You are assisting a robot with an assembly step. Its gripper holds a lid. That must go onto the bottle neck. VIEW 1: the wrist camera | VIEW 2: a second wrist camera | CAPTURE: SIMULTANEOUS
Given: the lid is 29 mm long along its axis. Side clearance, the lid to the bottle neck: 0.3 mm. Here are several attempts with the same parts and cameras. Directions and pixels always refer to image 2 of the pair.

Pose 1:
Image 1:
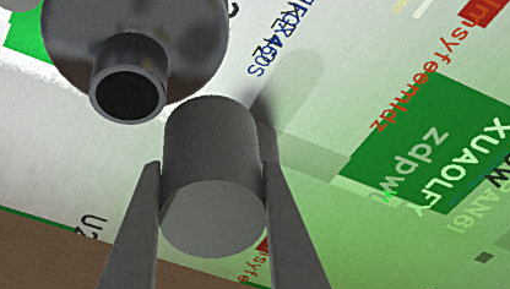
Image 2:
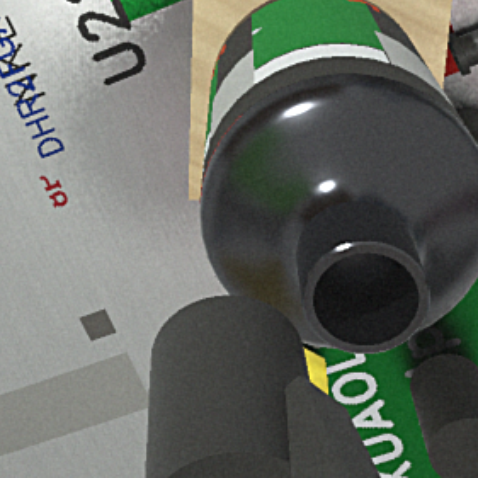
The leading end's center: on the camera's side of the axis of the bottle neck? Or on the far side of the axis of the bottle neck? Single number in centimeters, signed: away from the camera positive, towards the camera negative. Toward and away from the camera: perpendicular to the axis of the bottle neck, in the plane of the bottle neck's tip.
0.63
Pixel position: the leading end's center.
(227, 359)

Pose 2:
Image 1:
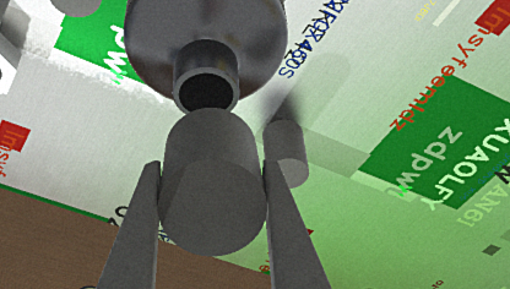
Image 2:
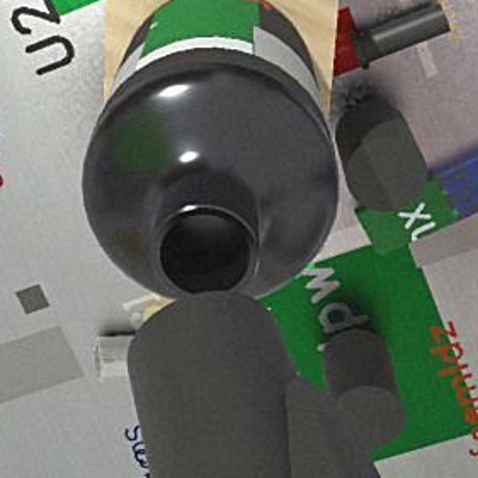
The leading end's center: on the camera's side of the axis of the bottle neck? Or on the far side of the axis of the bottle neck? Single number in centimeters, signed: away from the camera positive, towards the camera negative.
0.19
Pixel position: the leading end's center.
(203, 348)

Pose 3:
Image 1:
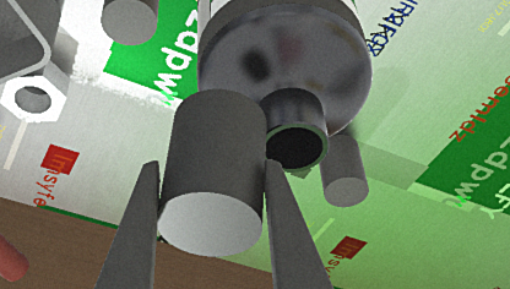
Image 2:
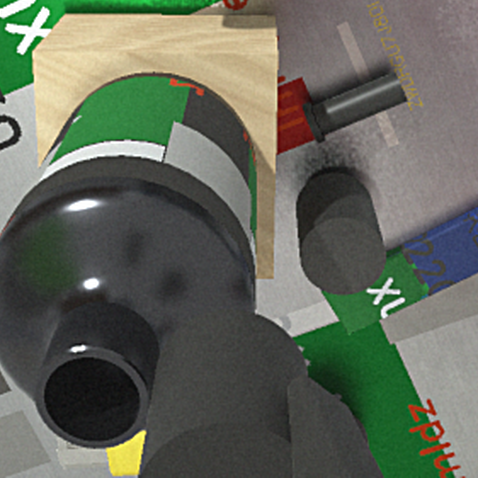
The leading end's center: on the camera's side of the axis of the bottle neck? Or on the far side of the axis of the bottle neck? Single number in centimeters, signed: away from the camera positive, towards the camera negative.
-0.95
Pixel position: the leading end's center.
(231, 379)

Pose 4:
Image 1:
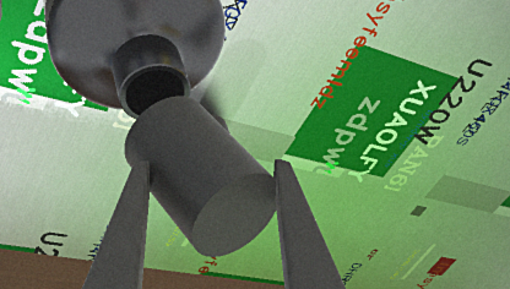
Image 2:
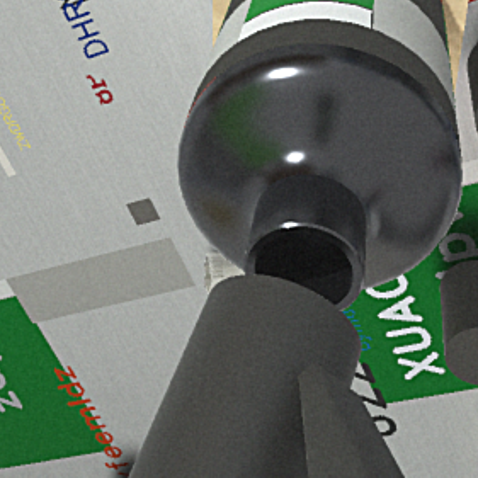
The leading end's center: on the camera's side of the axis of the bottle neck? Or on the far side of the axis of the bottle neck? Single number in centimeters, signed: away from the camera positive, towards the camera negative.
-0.11
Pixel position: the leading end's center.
(283, 325)

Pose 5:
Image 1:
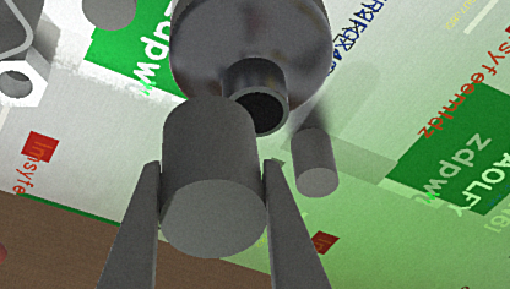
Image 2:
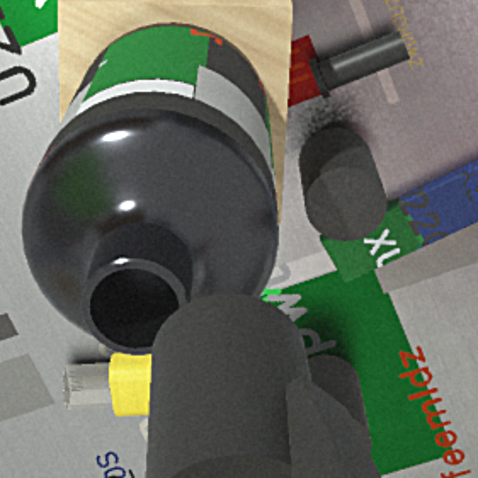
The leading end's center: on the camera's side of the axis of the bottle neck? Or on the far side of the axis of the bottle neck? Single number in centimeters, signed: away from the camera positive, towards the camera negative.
-0.51
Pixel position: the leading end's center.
(228, 357)

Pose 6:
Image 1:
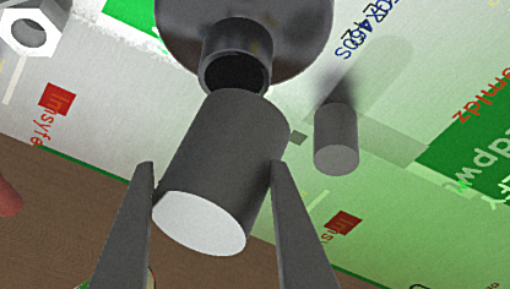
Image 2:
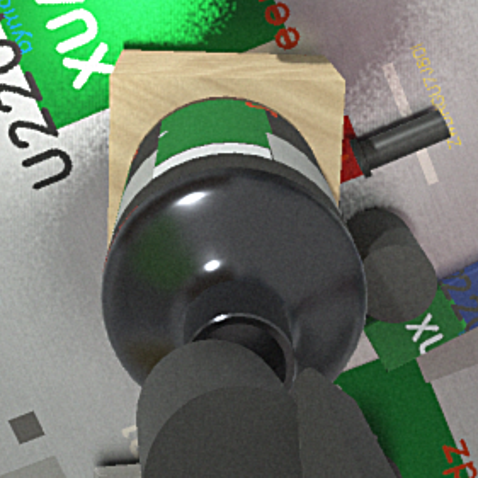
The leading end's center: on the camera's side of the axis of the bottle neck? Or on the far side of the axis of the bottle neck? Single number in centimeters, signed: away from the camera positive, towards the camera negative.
0.11
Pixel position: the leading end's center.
(211, 416)
